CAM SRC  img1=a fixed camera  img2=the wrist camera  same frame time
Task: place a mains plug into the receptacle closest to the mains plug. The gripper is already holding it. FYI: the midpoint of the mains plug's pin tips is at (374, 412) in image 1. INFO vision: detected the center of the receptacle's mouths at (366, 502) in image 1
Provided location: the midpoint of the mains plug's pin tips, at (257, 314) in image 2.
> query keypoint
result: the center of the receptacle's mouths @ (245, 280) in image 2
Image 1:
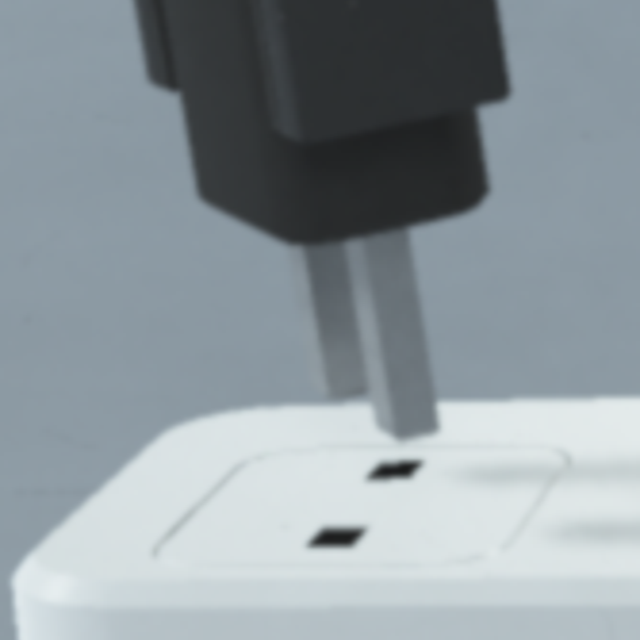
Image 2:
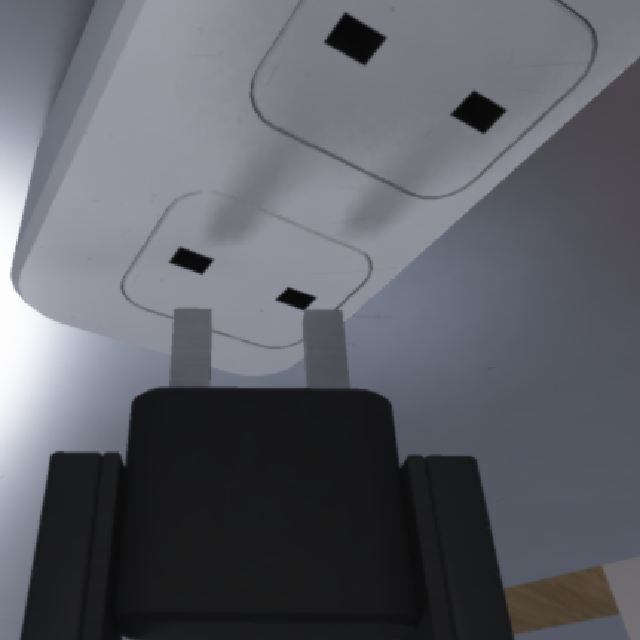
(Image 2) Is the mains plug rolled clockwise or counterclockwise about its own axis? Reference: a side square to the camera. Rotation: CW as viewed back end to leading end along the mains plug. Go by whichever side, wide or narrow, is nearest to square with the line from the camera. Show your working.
Across its leading end, its midline runs from (175, 313) to (340, 315)
Square to the camera, that would run from (175, 315) to (340, 312)
So it's rolled about 3° clockwise
Final answer: Clockwise
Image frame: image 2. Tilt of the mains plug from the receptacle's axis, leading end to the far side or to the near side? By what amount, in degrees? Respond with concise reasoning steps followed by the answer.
If it were straight, the mains plug would be seen about 51° from end-on
It's seen about 55° from end-on
Its back end leans 55 - 51 = 4° to the far side, so its leading end points to the near side
Final answer: Near side, 4 degrees
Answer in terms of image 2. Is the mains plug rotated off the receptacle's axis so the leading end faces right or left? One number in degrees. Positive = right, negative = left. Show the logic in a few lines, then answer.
Leading end at (257, 314)
50 mm back along its center line: (264, 630)
If it were straight, that would be at (282, 623)
The difference has a component of 19.4 px left
At about 7.84 px/mm, that's 19.4 / 7.84 = 2.5 mm
Its back end leans asin(2.5 / 50) = 3° that way, so its leading end points right
Final answer: 3
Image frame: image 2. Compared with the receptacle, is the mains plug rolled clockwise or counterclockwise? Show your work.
Across its leading end, its midline runs from (175, 313) to (340, 315)
Matched to the receptacle, that would run from (183, 288) to (324, 336)
So it's rolled about 29° counterclockwise
Final answer: Counterclockwise
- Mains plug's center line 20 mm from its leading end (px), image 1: (337, 190)
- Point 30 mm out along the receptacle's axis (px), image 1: (340, 170)
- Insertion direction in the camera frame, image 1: [0.10, 0.95, 0.29]
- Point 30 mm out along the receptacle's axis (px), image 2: (256, 427)
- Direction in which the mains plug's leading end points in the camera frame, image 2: [0.01, -0.84, 0.54]
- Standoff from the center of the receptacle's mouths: 8.5 mm
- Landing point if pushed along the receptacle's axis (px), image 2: (254, 277)
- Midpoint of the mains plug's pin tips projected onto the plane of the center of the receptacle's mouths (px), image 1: (381, 505)
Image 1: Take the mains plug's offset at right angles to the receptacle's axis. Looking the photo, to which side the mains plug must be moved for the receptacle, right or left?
Left
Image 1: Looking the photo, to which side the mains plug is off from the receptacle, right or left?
Right
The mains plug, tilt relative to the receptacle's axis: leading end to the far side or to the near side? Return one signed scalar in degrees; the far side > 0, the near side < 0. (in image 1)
-1
